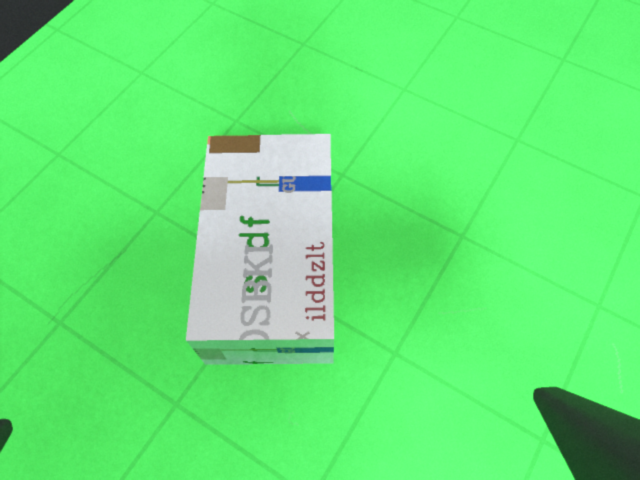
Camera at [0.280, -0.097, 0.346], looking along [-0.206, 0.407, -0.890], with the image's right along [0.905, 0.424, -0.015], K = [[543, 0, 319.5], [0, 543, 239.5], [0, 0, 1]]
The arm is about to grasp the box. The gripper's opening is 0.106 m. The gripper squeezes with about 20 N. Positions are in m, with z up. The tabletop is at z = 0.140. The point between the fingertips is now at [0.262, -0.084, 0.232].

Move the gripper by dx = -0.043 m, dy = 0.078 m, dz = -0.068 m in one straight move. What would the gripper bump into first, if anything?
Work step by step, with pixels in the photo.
Path of the gripper's tip: [274, 409] to [283, 206]
Height above the table: 0.092 m to 0.024 m
Nothing is in the way.
Answer: Nothing

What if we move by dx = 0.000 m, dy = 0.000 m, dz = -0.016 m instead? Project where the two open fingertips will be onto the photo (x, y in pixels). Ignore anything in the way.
[48, 435] and [510, 408]

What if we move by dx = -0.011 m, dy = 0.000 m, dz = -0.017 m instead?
[14, 416] and [464, 390]

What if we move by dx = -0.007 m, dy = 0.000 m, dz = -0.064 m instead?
[99, 445] and [441, 425]

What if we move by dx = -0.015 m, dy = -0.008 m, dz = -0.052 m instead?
[48, 455] and [416, 433]
